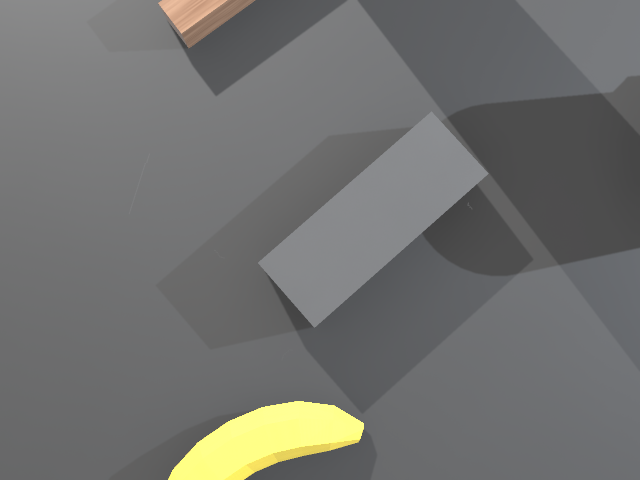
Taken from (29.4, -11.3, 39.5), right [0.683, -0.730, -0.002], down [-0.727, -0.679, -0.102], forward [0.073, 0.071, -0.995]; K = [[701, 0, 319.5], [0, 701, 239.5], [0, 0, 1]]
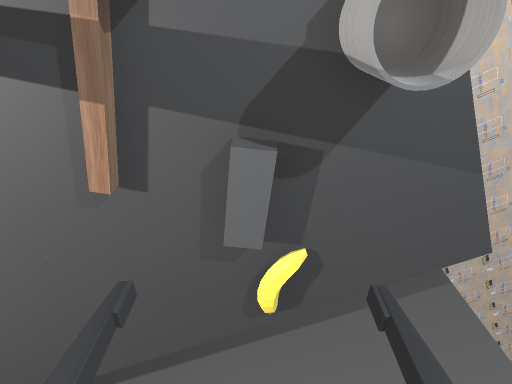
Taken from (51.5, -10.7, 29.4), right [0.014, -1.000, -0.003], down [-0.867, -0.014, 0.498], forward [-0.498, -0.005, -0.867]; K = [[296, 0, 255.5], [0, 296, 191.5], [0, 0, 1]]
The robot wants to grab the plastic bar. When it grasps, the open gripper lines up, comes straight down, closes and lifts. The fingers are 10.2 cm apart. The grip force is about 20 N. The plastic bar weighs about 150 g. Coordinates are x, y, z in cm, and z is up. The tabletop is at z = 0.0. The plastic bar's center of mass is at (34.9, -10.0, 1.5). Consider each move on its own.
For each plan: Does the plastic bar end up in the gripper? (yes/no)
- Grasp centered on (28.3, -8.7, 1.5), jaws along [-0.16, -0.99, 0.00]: no
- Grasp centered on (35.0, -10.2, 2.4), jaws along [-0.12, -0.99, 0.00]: yes
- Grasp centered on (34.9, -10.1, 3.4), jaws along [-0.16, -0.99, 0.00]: no
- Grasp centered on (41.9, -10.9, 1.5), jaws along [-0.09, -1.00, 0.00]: no
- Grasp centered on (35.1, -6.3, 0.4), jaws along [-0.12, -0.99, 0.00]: no
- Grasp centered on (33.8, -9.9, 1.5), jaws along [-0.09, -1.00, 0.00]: yes
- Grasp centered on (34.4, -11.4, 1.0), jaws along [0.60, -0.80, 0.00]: no
